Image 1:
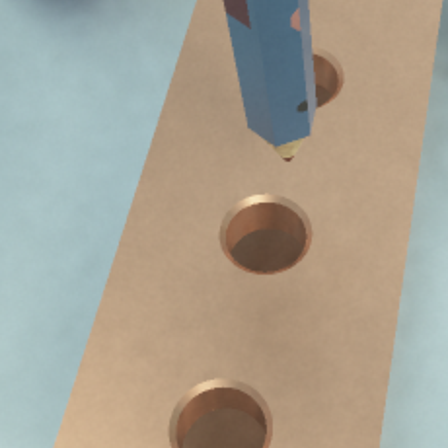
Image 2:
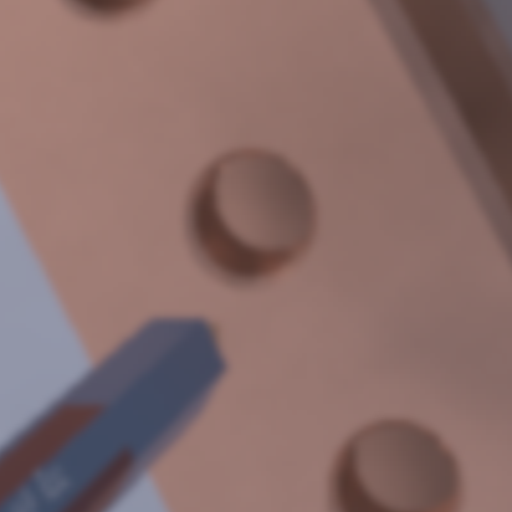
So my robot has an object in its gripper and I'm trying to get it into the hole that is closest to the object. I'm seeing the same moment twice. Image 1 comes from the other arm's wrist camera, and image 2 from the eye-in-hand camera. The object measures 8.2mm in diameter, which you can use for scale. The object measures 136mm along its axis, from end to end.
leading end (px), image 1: (288, 159)
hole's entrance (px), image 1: (265, 233)
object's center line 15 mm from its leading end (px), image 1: (279, 91)
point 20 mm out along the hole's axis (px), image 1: (259, 143)
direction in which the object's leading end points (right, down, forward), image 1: [0.06, 0.47, 0.88]
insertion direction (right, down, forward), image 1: [0.01, 0.55, 0.83]
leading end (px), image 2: (215, 328)
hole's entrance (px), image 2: (250, 219)
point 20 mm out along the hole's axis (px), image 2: (181, 308)
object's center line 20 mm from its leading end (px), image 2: (132, 407)
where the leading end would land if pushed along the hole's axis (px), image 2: (251, 278)
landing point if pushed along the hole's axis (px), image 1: (289, 207)
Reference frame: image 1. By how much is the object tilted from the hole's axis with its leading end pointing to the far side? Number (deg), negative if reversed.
+5
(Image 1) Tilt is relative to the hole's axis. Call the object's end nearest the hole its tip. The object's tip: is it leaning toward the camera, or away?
away
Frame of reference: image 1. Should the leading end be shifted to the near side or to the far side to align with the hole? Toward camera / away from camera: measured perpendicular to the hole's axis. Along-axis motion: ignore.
near side
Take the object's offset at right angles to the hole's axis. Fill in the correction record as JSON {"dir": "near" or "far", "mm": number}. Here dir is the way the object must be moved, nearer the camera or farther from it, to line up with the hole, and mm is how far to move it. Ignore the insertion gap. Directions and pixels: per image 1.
{"dir": "near", "mm": 4}
